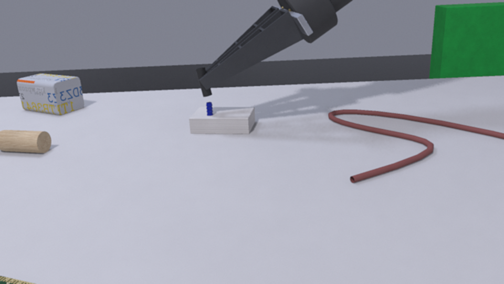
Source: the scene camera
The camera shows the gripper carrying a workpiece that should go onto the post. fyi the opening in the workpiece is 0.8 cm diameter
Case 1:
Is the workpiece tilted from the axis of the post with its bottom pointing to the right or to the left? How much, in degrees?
11° right

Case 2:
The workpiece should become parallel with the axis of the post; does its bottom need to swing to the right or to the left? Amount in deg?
11° left

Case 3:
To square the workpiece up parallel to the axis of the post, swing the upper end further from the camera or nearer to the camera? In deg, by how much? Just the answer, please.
7° nearer

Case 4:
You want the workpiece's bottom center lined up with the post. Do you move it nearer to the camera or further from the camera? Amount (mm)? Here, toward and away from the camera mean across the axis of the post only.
Unclear from this view: probably between 9 mm nearer and 9 mm further. A closer look or another angle would help.

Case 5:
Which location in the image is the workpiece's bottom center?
(207, 95)

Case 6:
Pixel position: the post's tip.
(209, 102)

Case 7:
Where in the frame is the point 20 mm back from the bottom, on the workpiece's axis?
(203, 78)

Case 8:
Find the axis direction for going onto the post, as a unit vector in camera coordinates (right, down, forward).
[0.04, 0.94, 0.35]

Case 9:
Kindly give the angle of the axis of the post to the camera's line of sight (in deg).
75

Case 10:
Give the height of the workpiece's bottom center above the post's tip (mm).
8

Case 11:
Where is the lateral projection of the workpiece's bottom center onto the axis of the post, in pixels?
(208, 96)

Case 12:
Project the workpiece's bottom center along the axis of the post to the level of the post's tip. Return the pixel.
(208, 102)
